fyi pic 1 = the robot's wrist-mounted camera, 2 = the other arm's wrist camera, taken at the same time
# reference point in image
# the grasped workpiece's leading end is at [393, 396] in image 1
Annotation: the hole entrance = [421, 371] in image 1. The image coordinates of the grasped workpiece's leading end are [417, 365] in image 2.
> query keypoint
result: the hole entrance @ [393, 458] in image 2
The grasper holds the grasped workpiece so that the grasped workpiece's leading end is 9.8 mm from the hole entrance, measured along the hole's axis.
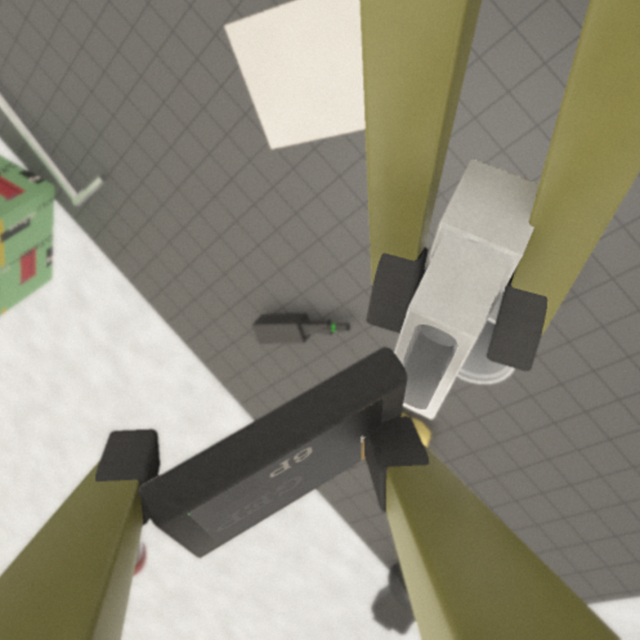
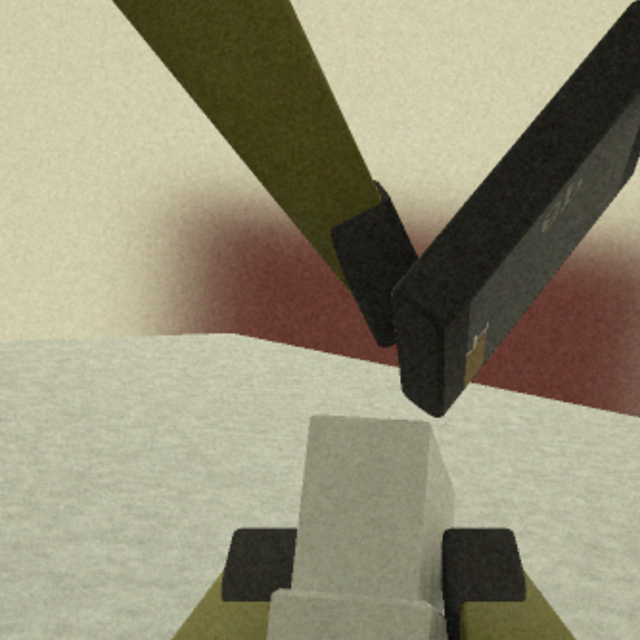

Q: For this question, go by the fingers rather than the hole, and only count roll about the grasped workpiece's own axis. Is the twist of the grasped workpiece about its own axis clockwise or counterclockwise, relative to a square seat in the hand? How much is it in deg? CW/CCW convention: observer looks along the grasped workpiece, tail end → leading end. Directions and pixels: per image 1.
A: counterclockwise, 13°
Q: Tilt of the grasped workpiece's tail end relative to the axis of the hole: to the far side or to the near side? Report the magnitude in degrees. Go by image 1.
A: far side, 6°
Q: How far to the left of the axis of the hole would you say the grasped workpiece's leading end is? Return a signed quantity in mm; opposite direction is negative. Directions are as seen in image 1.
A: 2.8
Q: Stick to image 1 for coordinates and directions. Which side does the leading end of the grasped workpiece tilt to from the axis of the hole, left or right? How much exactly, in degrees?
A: right, 33°
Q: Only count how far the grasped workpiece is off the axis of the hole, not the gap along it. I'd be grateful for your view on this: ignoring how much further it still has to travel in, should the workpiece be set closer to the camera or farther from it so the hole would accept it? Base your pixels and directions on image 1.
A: farther
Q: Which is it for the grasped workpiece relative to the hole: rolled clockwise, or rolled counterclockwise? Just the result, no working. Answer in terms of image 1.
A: counterclockwise
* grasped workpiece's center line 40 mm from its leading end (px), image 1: [197, 512]
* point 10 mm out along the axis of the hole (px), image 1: [401, 415]
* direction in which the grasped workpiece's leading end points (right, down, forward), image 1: [0.87, -0.46, 0.18]
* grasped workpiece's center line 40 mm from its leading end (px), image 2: [611, 124]
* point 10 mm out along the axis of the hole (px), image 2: [400, 377]
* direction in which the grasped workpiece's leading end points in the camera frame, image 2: [-0.62, 0.74, -0.25]
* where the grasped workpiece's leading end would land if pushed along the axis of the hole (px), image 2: [410, 448]
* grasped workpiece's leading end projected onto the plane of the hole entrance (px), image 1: [414, 351]
